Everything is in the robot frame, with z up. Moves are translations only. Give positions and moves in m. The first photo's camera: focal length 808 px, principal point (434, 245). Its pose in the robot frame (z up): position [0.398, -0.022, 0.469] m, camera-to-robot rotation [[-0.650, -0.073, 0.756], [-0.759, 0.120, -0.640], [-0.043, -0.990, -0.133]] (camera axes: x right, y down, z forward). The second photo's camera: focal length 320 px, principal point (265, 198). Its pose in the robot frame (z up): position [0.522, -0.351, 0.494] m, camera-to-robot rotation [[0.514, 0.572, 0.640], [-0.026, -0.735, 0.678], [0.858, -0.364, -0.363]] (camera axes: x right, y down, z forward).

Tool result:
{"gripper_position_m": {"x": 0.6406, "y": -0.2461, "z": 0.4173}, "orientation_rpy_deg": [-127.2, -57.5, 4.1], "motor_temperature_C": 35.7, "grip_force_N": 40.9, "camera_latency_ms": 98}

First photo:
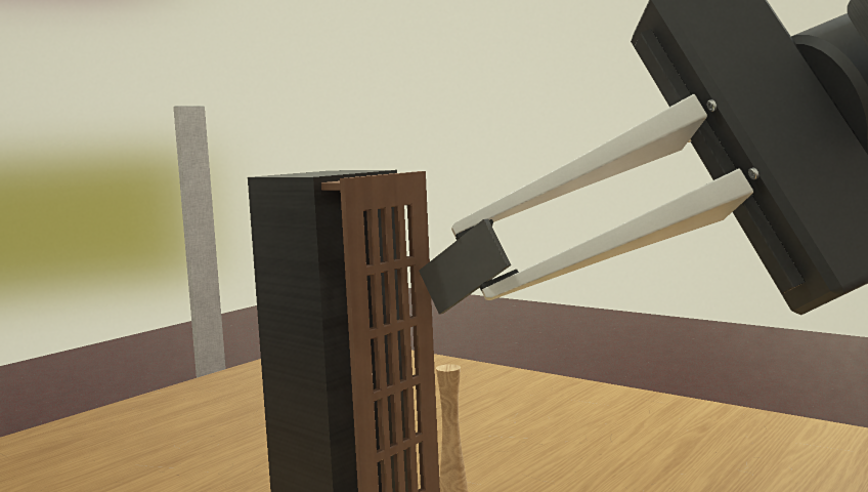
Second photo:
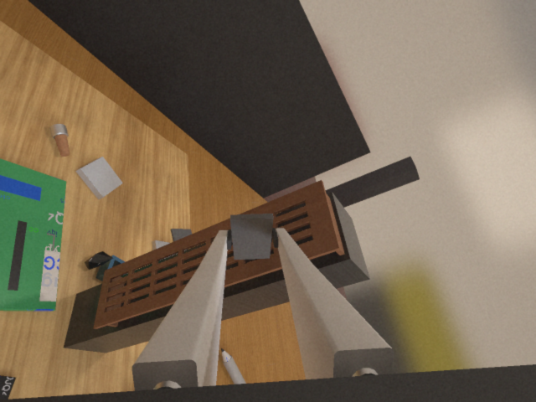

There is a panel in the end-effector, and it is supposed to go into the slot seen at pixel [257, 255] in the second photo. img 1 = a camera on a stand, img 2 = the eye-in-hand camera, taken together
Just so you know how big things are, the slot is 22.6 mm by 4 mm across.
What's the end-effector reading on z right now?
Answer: 0.4173

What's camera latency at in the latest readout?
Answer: 98 ms

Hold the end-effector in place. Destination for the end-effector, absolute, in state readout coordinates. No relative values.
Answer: {"x": 0.6406, "y": -0.2461, "z": 0.4173}
